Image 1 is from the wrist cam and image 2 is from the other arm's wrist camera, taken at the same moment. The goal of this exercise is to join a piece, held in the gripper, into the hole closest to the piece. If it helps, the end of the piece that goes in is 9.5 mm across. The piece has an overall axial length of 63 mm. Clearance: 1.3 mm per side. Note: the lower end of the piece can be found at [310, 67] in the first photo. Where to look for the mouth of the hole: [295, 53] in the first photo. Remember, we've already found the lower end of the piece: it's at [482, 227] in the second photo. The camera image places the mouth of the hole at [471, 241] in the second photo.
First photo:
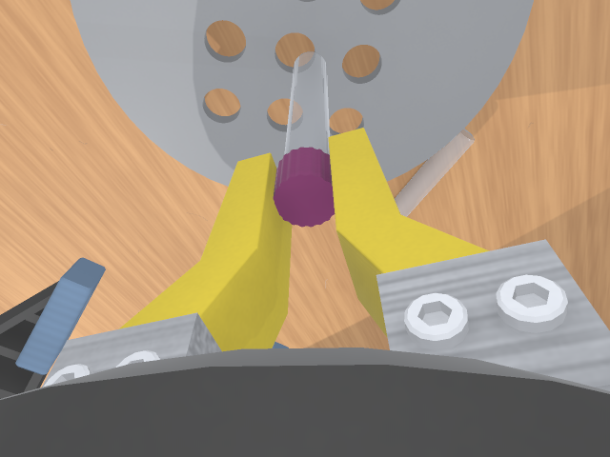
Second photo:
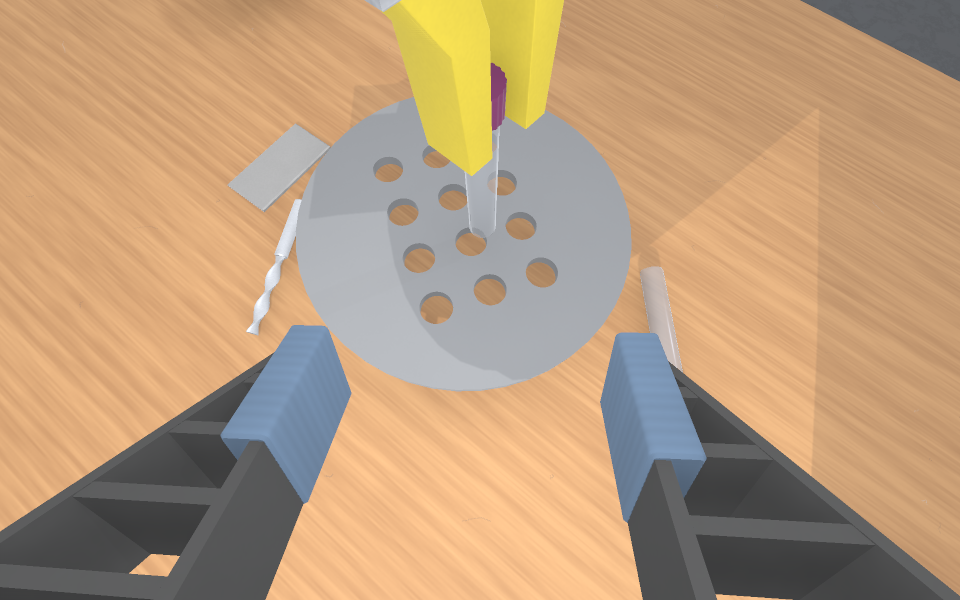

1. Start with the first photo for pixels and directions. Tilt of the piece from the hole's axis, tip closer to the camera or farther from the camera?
Farther
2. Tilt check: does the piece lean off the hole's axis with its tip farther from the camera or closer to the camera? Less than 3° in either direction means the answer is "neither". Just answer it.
neither
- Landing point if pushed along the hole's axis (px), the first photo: [309, 55]
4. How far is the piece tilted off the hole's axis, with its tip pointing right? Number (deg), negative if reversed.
3
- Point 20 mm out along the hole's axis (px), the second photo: [471, 213]
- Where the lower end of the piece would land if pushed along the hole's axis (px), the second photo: [481, 238]
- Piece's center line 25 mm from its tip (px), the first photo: [309, 106]
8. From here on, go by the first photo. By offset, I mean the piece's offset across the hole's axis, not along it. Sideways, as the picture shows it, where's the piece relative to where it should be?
Too far right
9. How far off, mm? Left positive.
-4.2 mm
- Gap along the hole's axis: 8.3 mm
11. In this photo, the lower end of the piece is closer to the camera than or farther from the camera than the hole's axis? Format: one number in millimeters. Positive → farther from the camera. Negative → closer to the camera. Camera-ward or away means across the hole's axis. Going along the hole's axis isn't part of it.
1.0
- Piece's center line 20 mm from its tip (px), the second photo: [481, 196]
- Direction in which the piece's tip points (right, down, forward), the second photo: [0.02, 0.32, 0.95]
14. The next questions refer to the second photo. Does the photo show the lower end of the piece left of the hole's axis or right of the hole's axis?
Right
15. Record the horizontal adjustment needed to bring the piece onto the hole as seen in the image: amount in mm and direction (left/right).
3.9 mm left
